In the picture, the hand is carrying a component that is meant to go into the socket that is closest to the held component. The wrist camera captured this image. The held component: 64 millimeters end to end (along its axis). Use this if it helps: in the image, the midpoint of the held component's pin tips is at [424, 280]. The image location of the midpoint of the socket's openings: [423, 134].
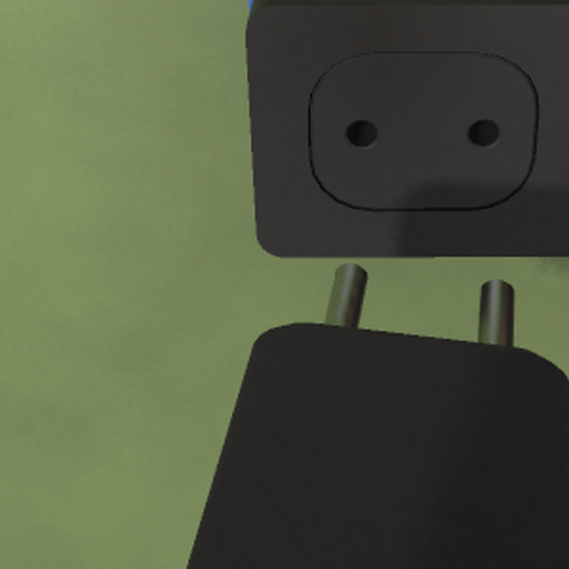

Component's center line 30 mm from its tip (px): [395, 504]
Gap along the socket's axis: 28.1 mm
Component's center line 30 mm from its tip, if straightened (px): [443, 478]
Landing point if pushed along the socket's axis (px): [412, 160]
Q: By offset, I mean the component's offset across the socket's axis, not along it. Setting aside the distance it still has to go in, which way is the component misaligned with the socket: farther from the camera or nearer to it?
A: Farther
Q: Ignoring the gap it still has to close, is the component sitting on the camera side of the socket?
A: No
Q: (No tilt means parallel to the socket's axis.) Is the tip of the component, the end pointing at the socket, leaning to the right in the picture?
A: Yes
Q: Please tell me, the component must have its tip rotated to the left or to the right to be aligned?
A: To the left.
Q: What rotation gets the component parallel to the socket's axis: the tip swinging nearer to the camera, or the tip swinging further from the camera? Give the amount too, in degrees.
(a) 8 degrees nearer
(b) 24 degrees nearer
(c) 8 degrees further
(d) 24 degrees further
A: c
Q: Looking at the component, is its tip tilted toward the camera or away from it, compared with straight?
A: toward
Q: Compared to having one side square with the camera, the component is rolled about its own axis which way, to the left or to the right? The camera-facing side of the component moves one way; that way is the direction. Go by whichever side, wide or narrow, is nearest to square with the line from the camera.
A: Left
